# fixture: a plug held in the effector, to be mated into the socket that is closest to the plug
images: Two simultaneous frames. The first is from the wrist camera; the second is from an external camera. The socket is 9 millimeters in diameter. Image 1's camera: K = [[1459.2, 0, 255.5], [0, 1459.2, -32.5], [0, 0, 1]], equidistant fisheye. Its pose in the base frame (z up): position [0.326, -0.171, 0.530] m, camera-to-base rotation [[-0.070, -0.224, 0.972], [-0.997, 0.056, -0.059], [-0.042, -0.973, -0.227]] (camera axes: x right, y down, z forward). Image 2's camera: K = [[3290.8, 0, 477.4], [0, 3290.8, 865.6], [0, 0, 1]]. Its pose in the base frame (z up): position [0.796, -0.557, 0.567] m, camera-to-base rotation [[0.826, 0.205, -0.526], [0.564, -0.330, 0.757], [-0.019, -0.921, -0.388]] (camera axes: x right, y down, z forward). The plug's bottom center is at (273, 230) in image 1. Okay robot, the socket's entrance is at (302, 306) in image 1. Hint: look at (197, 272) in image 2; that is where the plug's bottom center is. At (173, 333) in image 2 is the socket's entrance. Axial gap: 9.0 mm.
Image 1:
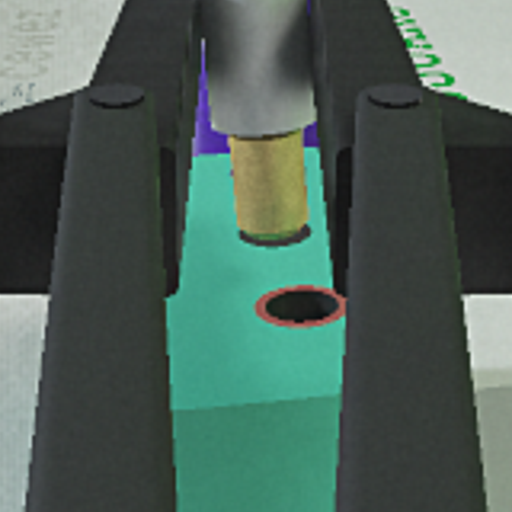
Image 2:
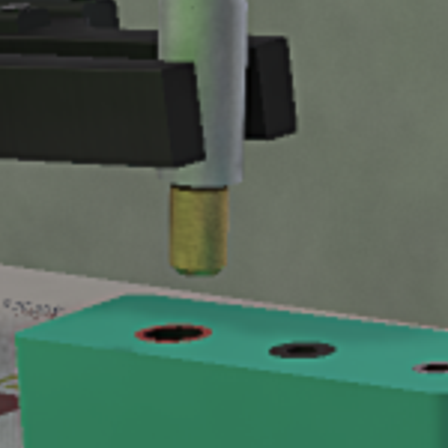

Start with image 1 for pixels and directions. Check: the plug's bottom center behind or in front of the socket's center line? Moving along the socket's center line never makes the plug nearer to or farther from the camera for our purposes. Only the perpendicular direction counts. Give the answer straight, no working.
Behind
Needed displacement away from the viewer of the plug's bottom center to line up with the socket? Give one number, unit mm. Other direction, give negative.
-2.6
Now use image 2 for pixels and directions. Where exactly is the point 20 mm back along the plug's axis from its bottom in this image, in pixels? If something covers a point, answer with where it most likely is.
(200, 136)
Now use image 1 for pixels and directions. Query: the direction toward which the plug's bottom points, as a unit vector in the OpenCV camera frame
[0.09, 0.98, 0.17]
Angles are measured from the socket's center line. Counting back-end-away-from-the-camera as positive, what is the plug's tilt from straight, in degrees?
3 degrees
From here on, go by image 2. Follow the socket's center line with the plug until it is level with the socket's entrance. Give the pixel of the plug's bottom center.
(200, 332)
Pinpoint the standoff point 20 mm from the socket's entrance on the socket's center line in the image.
(166, 199)
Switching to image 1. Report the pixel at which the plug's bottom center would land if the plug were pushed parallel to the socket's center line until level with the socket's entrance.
(276, 297)
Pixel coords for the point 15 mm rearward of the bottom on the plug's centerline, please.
(263, 111)
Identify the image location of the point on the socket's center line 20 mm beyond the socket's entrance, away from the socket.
(296, 152)
